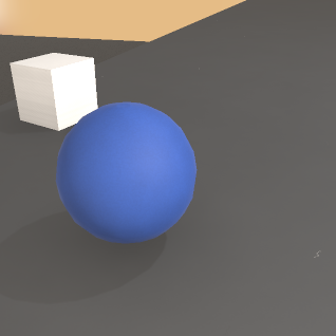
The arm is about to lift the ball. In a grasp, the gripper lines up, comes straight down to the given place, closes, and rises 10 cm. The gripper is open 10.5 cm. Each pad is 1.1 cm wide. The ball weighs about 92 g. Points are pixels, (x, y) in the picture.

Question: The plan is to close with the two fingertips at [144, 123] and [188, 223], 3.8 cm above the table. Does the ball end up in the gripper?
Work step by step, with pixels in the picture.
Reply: Way in: clear.
The fingers overlap it by 2.6 cm from their tips.
Width at the pads: 5.9 cm
Once gripped, the pads press on it about 20° from head-on.
Weight: about 92 g
Center of mass: [126, 173], 1.7 cm horizontally from the middle of where it's gripped
The pads can hold that.
Answer: Yes
